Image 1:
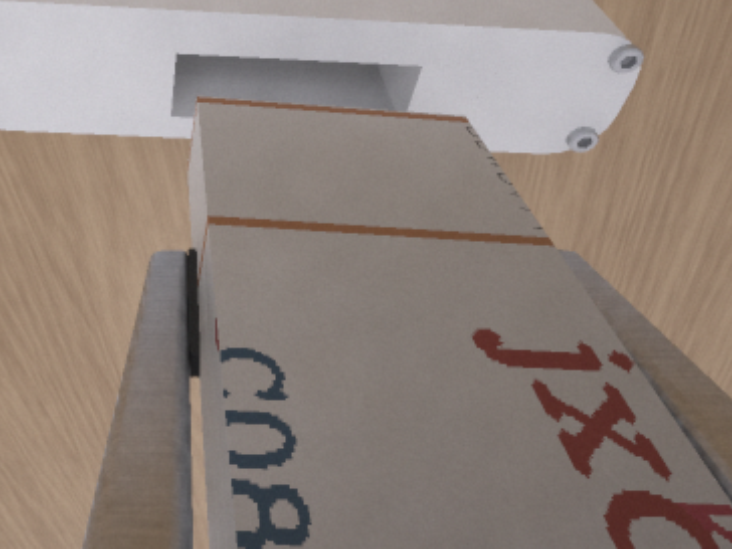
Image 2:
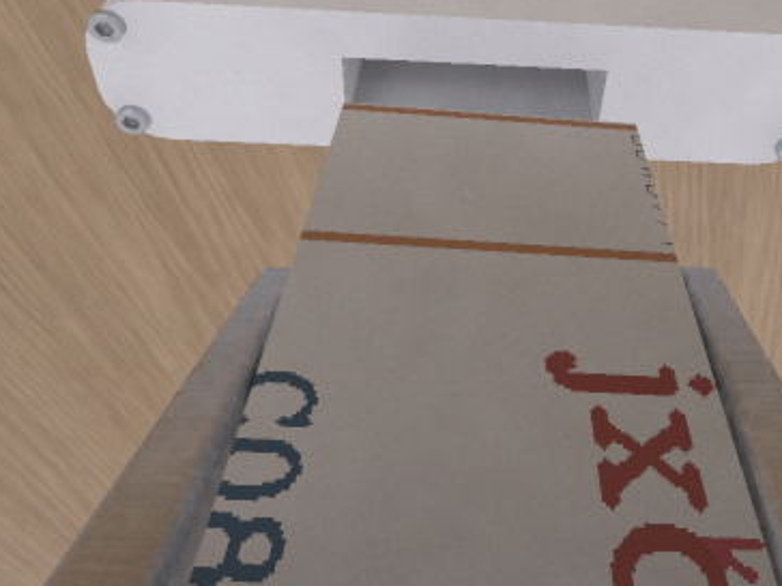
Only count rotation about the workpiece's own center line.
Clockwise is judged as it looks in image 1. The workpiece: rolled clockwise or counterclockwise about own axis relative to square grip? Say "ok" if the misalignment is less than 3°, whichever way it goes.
Clockwise
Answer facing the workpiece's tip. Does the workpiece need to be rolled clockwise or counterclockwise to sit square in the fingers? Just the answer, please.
Clockwise
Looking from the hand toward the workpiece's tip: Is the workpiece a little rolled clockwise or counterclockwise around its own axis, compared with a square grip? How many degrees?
Clockwise, 6°
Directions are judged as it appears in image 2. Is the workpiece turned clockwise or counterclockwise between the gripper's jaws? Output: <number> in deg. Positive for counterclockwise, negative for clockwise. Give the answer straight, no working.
-6
